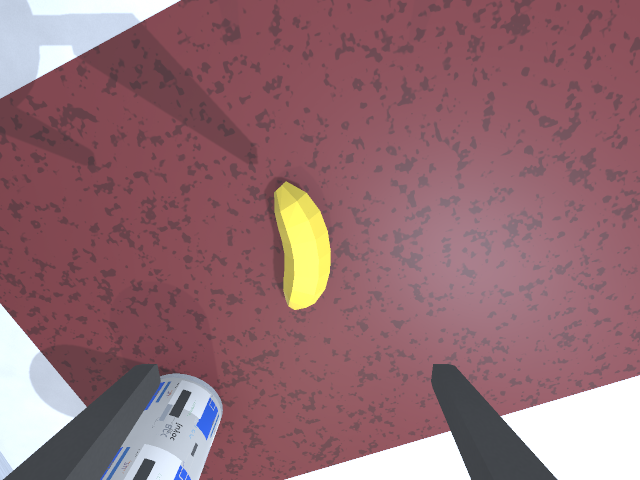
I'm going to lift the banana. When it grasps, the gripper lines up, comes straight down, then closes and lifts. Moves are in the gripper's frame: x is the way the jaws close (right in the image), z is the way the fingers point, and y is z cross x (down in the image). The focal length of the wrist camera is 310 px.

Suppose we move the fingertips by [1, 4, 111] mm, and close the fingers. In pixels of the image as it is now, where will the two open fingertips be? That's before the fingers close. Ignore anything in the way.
[244, 259] and [378, 258]

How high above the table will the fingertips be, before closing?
26 mm

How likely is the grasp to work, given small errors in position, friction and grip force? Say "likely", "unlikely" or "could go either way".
could go either way
